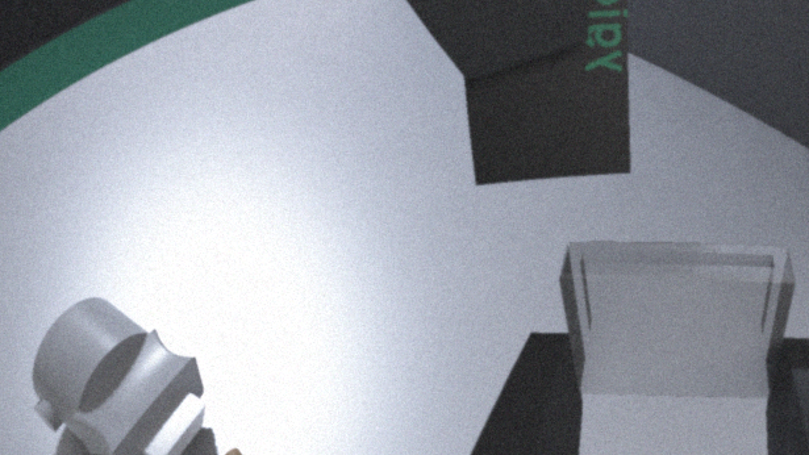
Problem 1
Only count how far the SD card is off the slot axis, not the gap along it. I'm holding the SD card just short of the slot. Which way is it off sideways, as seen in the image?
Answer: Left.
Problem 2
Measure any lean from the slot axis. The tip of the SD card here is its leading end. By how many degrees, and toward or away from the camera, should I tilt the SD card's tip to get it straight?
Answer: 16 degrees, away from the camera.
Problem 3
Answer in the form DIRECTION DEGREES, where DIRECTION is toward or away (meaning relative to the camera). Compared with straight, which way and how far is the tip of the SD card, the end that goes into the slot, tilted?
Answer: toward 16
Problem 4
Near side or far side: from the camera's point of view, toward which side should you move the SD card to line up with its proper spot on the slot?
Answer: Near side
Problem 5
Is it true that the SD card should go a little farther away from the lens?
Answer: No
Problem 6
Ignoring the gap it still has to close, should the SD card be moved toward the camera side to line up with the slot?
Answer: Yes
